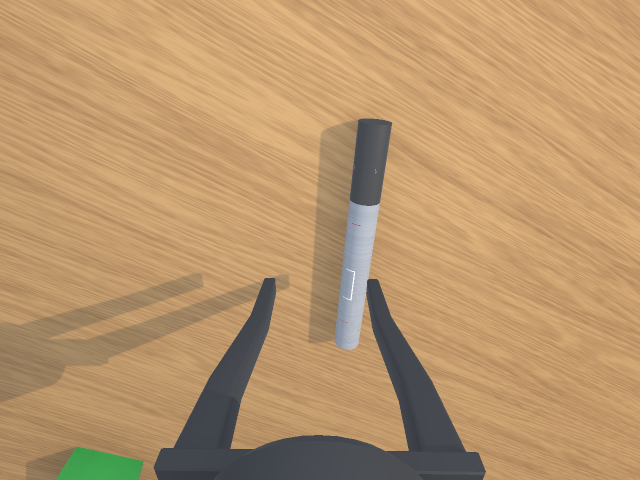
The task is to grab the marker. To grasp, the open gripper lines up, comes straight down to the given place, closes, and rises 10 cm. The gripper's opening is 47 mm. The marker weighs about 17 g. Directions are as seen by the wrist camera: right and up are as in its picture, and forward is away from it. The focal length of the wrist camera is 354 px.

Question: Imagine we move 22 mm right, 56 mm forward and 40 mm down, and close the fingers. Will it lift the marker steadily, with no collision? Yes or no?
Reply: Yes
